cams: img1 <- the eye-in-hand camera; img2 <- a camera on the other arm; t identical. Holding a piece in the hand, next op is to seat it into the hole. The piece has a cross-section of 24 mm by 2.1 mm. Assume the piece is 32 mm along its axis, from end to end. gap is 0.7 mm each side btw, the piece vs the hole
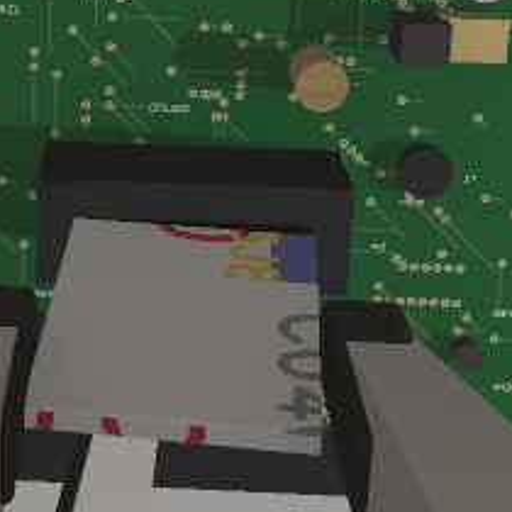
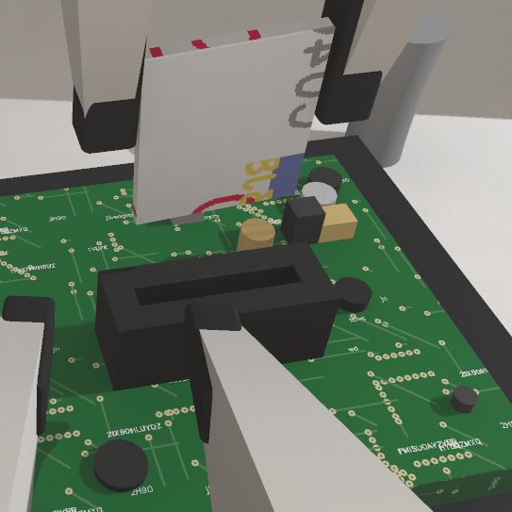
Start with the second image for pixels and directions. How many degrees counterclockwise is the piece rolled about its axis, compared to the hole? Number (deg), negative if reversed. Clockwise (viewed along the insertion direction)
0
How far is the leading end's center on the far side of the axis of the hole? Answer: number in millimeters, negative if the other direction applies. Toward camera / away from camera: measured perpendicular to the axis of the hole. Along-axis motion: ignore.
4.1
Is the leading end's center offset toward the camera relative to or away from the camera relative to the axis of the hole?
Away
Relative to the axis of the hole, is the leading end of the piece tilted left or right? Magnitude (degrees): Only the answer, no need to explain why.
Right, 1°
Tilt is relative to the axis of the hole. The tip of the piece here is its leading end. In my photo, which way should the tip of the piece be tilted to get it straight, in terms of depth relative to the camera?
Toward the camera
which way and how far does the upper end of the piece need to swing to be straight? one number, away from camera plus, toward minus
+10°
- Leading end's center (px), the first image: (193, 235)
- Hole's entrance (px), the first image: (192, 237)
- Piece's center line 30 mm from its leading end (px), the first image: (171, 416)
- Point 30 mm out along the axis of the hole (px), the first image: (203, 359)
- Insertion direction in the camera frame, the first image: [0.06, -0.26, 0.96]
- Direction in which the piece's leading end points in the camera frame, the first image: [0.15, -0.40, 0.91]
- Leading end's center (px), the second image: (213, 204)
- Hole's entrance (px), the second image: (217, 284)
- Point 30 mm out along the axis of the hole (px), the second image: (247, 125)
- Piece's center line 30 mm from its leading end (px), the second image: (235, 50)
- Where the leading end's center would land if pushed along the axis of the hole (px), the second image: (204, 262)
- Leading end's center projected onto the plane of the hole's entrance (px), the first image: (189, 195)
